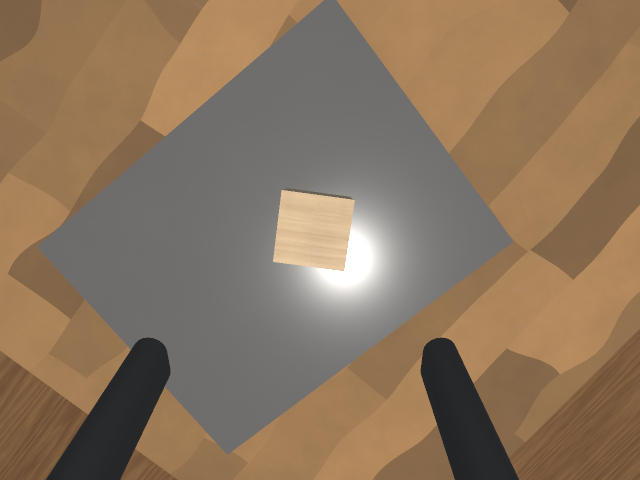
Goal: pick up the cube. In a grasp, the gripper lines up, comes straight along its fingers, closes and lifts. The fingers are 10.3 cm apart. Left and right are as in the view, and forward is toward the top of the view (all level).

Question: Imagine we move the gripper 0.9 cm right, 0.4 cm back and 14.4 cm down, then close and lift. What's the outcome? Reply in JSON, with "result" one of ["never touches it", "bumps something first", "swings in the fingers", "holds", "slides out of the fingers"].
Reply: {"result": "never touches it"}

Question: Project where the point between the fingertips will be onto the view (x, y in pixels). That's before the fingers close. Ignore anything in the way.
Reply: (319, 281)

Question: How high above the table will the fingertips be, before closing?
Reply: 1.6 cm
